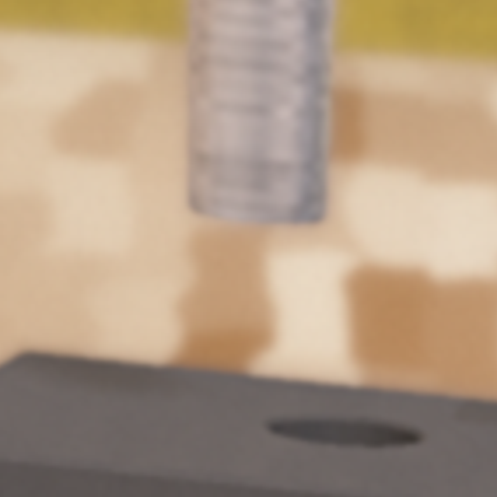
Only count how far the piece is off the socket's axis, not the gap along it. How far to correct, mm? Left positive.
-2.8 mm

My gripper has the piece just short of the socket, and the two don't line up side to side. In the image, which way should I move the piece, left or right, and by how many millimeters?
Right, 2.8 mm

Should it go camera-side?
No.
